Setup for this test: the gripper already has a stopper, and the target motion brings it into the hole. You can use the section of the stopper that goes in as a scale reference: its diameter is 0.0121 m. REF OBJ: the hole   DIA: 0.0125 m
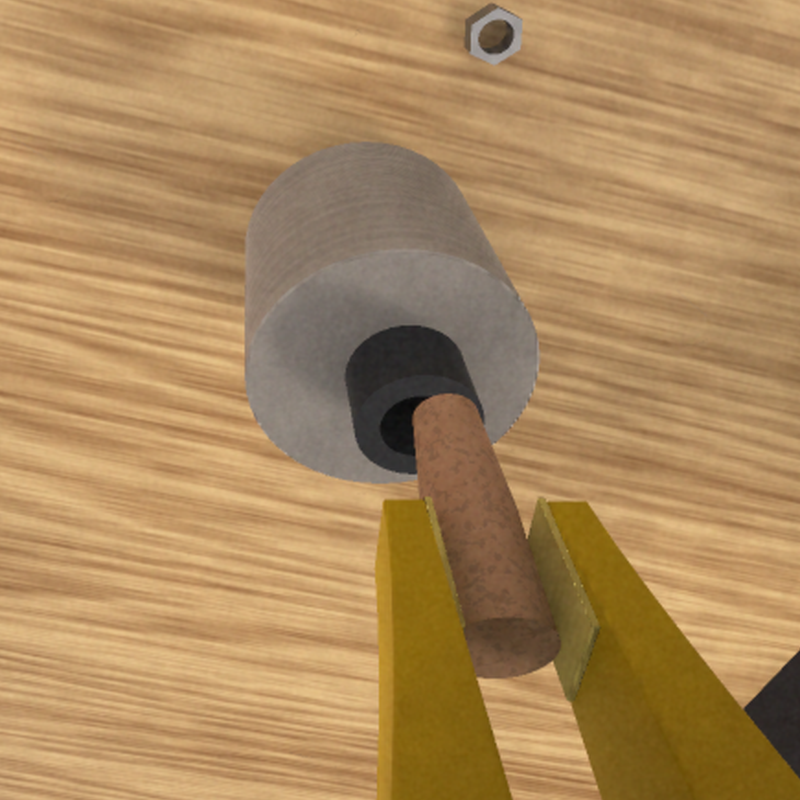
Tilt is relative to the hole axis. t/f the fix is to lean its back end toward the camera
true
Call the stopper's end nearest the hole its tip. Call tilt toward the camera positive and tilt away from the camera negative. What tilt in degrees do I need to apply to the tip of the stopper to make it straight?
-5.4°
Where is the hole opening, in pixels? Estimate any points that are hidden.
[419, 426]
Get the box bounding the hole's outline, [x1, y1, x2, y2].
[380, 395, 458, 455]
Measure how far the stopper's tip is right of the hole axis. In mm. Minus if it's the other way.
4.2
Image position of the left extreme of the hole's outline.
[381, 436]
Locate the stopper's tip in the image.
[445, 416]
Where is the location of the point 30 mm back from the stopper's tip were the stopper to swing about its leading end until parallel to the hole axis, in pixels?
[502, 593]
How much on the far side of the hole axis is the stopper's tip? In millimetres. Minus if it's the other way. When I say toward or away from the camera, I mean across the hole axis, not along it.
-8.8
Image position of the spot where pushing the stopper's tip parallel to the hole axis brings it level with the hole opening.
[432, 378]
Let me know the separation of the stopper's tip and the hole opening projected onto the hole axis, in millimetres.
8.9 mm
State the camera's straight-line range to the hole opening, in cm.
13.5 cm
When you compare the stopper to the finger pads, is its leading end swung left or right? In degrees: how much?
right, 1.3 deg
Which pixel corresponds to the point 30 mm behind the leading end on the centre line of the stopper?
[491, 610]
